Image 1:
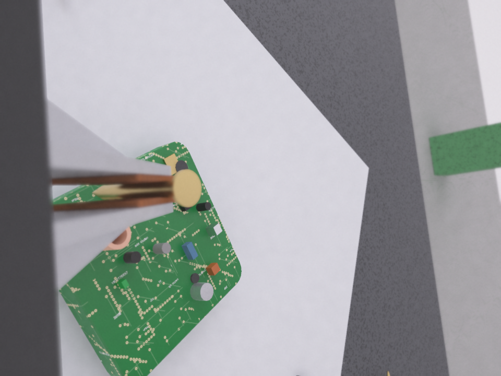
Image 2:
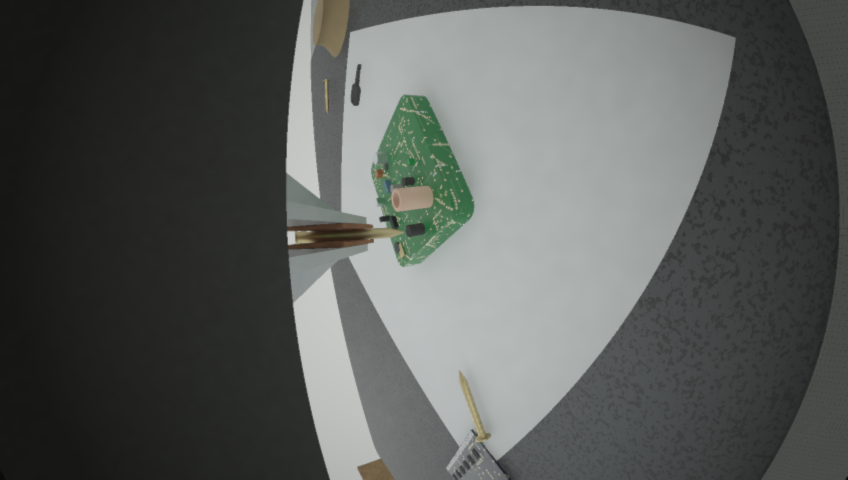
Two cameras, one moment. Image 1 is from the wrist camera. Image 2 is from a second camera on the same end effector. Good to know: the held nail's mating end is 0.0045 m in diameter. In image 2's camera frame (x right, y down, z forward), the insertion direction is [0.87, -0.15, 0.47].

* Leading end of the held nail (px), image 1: (93, 193)
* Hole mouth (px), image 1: (117, 234)
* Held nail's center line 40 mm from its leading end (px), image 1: (171, 189)
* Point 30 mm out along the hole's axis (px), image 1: (169, 228)
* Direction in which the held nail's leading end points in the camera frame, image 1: [-0.78, 0.03, 0.62]
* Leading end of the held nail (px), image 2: (403, 232)
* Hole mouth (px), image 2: (396, 200)
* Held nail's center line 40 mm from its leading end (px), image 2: (310, 236)
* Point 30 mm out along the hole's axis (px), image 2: (332, 208)
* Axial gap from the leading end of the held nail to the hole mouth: 2.5 mm
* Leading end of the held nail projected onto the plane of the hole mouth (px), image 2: (408, 231)
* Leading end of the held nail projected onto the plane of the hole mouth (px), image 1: (89, 193)
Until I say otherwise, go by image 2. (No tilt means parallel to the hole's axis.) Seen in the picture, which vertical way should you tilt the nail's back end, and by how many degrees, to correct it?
Down, 6°
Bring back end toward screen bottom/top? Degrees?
Toward screen bottom, 6°
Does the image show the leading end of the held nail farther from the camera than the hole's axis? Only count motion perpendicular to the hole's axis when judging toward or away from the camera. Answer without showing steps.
No
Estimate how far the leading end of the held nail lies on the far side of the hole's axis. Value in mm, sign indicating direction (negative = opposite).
-8.9
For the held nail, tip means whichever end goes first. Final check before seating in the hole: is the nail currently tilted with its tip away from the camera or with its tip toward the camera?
It is tilted with its tip 3° toward the camera.
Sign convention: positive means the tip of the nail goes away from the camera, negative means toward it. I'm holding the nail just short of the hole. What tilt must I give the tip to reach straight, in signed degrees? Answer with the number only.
3
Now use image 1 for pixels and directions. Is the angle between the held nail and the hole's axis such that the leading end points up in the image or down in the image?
Up
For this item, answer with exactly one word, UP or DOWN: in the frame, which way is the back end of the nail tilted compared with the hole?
DOWN
